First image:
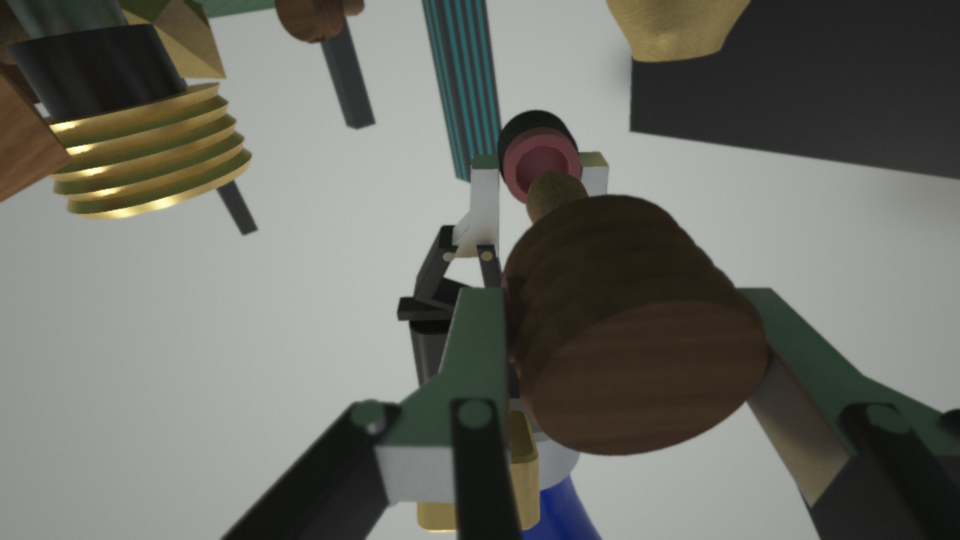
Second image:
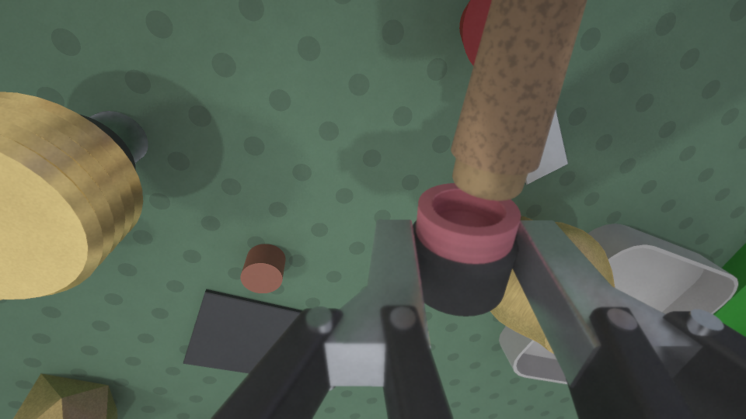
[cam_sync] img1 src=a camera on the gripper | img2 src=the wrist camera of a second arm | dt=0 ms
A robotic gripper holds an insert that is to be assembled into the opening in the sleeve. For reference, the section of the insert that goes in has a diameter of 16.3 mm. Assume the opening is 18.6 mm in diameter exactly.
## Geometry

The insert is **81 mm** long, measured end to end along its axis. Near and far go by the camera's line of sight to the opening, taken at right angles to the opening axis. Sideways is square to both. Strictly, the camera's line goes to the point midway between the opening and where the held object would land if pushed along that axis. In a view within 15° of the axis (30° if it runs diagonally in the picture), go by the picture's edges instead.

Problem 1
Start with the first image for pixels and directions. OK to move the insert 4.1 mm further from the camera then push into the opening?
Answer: No. That move goes the wrong way. Swing the insert's rear end 3° to the left and 2° nearer to the camera, pivoting on its tip. Move the insert 4.1 mm nearer to the camera. Then slide it straight in.
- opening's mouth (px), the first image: x=542, y=172
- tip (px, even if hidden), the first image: x=551, y=192
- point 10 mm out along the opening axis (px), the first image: x=546, y=184
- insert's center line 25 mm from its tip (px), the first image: x=570, y=230
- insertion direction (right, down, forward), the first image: [-0.01, -0.56, 0.83]
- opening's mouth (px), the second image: x=468, y=206
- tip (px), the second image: x=485, y=183
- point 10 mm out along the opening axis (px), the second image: x=474, y=171
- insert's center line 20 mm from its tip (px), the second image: x=509, y=99
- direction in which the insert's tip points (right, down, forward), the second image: [-0.06, 0.83, 0.55]
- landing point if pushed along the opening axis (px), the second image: x=479, y=213
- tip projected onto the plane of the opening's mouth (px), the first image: x=547, y=182
